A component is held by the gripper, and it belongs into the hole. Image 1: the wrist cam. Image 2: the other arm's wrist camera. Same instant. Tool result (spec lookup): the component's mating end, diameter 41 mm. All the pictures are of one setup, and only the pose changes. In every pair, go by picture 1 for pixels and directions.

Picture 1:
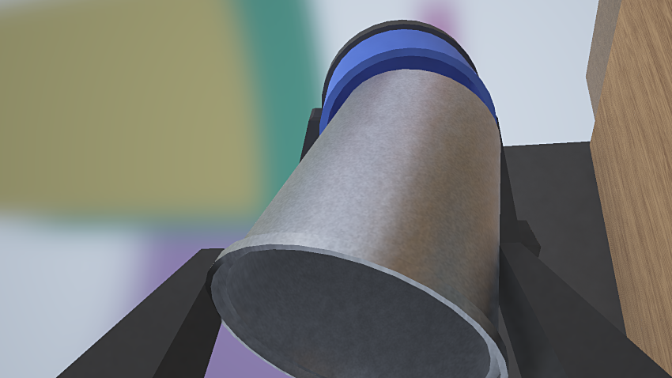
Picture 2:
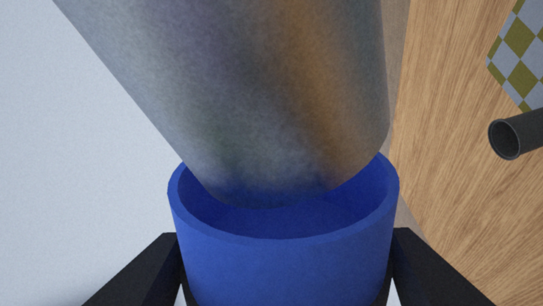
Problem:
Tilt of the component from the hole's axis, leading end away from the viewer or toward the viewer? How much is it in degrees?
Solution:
toward, 8°

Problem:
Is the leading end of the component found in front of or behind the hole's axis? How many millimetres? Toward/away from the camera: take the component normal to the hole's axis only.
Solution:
in front, 1.7 mm

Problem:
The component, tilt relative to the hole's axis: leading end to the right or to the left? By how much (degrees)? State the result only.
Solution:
right, 20°

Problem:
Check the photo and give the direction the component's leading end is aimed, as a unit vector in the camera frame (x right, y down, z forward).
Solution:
[0.28, -0.64, 0.72]

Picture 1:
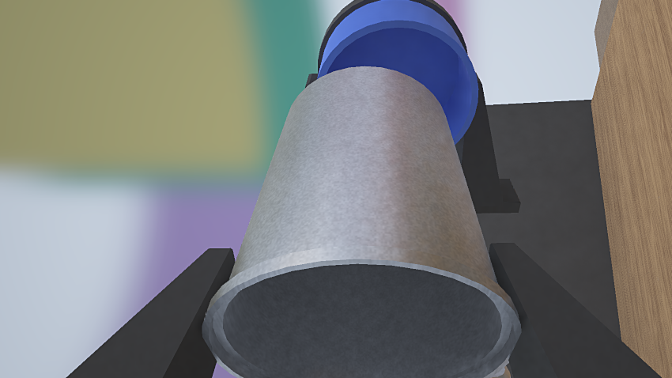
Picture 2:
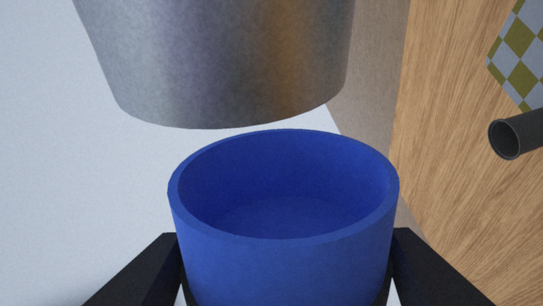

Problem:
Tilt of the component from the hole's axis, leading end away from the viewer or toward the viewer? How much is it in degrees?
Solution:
toward, 7°

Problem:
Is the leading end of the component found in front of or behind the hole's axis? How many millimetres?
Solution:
in front, 0.6 mm

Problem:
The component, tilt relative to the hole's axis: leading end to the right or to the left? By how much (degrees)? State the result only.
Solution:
right, 1°

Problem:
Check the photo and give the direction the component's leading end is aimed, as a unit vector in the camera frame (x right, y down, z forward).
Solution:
[0.00, -0.67, 0.74]

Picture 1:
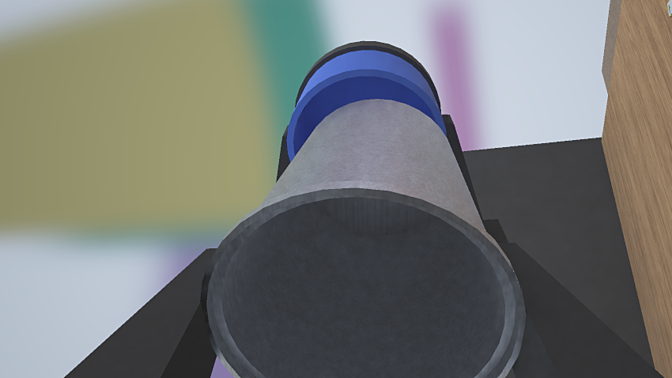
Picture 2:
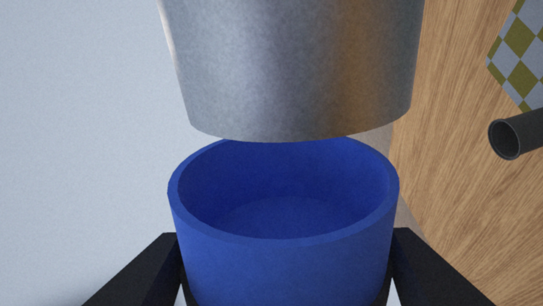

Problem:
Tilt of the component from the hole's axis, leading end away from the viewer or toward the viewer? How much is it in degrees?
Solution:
away, 3°

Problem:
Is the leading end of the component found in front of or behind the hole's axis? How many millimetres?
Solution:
behind, 0.1 mm

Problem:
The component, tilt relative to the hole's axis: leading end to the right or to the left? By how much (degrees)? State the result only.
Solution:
right, 3°

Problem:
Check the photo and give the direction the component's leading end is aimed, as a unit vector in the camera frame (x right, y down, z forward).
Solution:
[0.06, -0.43, 0.90]

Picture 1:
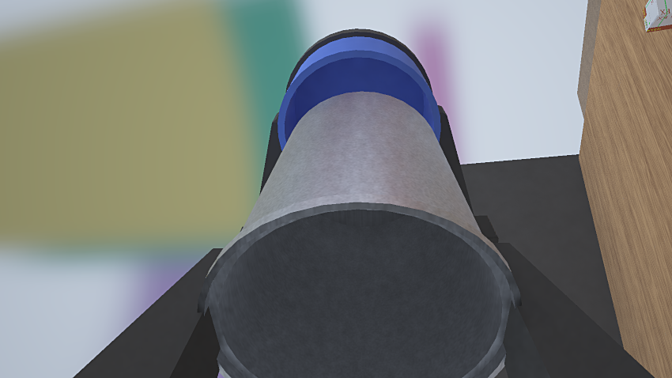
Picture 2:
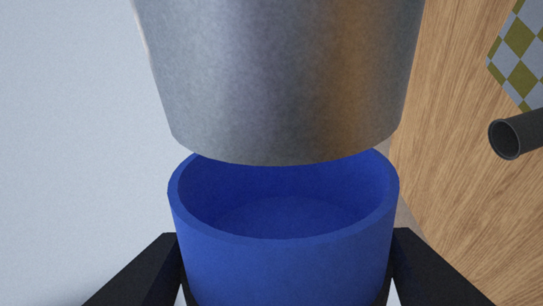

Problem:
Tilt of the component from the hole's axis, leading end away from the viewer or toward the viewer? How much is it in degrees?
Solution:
toward, 3°

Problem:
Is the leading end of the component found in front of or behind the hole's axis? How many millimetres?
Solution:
behind, 3.3 mm

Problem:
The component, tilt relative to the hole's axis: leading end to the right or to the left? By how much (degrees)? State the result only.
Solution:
right, 1°

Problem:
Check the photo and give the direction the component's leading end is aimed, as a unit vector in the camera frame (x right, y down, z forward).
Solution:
[-0.02, -0.48, 0.88]

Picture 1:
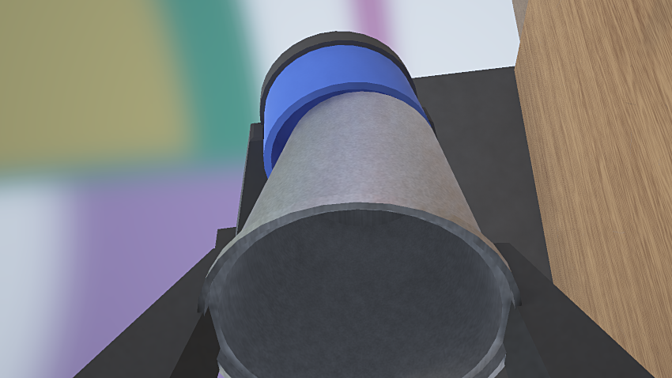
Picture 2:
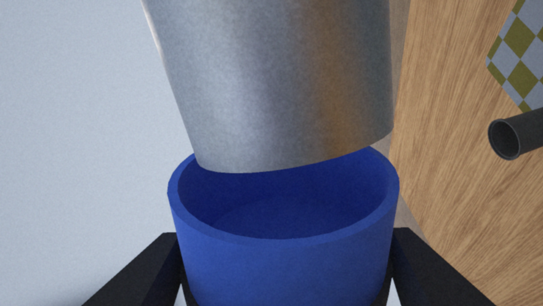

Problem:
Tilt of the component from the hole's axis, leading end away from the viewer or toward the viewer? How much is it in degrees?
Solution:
away, 12°

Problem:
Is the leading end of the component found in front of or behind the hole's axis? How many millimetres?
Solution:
in front, 2.3 mm

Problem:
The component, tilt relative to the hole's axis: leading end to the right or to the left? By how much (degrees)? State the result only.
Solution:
right, 8°

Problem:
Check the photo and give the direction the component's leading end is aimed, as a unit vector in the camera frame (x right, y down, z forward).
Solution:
[-0.02, -0.48, 0.88]

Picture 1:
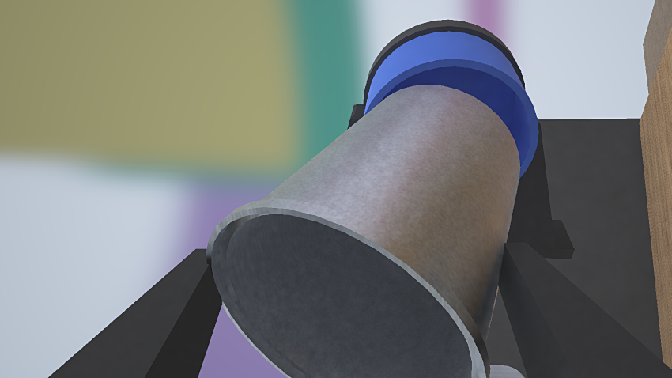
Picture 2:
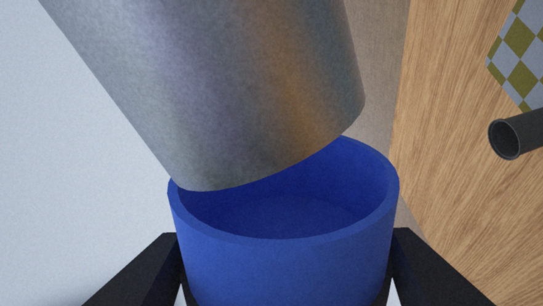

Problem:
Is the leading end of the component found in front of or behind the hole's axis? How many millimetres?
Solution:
in front, 1.2 mm

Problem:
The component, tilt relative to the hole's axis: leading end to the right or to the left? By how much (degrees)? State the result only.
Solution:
right, 20°

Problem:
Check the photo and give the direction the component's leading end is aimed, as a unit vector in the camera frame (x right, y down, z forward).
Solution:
[0.42, -0.51, 0.75]
